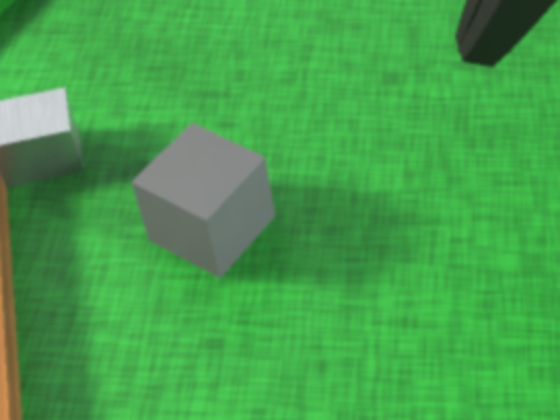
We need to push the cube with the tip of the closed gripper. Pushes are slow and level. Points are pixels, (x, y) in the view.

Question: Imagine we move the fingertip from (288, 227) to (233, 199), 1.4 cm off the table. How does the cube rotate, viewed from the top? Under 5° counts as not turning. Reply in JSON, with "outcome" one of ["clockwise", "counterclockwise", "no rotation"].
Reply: {"outcome": "counterclockwise"}
